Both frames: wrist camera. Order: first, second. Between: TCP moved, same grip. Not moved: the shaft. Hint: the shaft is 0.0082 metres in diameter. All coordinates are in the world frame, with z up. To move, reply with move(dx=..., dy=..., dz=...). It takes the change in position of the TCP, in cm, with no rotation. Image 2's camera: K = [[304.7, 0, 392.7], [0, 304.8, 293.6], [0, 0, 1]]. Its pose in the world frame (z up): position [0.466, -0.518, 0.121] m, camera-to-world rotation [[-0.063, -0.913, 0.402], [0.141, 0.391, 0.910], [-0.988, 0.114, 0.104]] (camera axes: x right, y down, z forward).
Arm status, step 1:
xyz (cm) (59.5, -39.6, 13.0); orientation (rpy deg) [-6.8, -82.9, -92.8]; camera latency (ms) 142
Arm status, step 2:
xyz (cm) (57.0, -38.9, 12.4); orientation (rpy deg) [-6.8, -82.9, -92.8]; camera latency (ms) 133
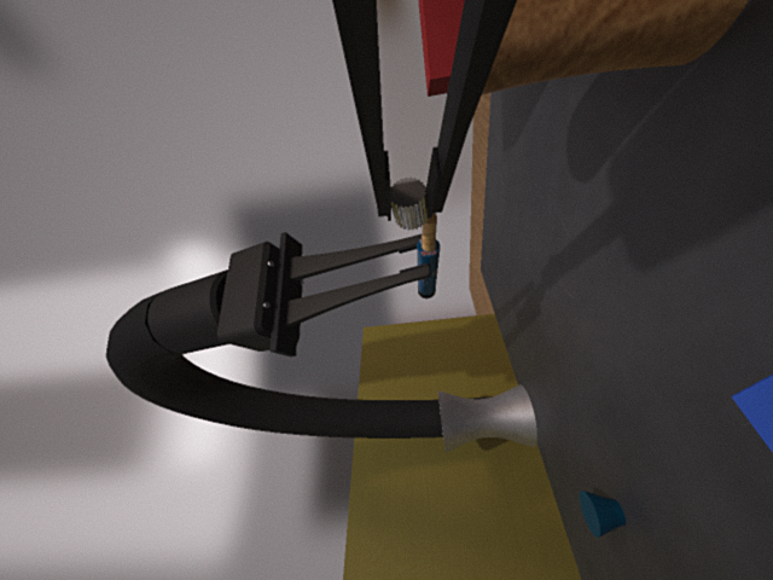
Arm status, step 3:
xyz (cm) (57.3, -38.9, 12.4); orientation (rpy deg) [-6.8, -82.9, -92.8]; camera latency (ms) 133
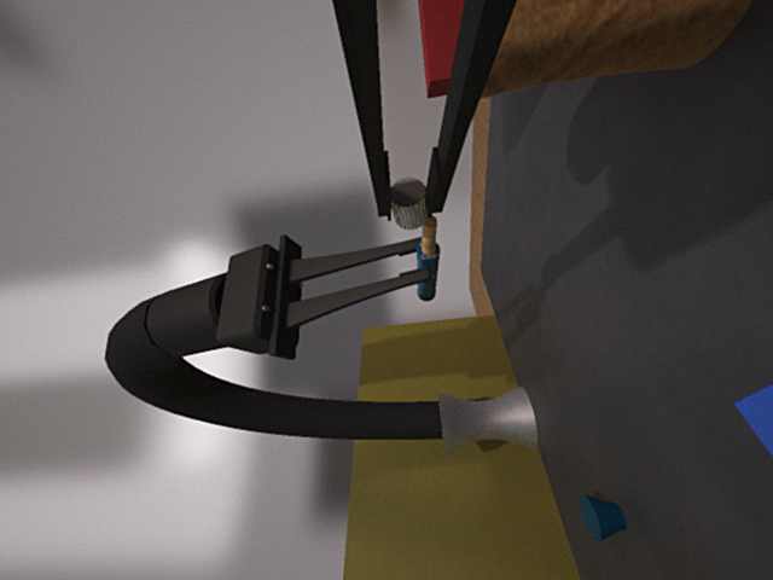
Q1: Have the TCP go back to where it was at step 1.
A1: move(dx=2.2, dy=-0.7, dz=0.6)
